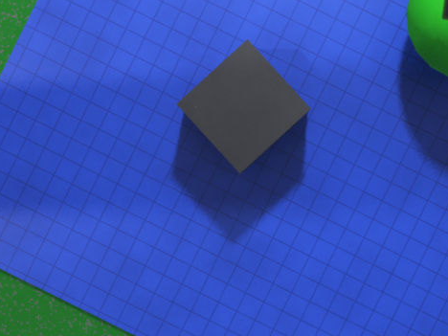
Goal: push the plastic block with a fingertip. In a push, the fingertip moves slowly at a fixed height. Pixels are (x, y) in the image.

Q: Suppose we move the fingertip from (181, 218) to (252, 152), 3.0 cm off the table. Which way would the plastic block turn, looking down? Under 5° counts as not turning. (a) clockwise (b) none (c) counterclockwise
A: c
